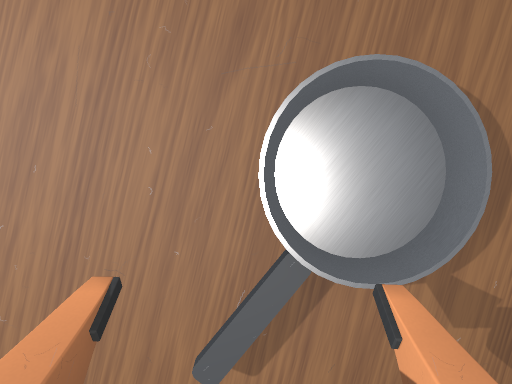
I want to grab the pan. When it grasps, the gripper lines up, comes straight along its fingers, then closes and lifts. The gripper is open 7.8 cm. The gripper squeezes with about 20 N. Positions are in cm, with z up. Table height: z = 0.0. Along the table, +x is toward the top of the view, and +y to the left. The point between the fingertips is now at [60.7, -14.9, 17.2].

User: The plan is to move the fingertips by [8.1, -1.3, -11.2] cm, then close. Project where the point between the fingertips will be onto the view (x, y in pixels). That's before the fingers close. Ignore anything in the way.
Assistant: [271, 95]

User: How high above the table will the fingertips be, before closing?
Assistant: 6.0 cm

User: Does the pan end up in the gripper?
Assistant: No
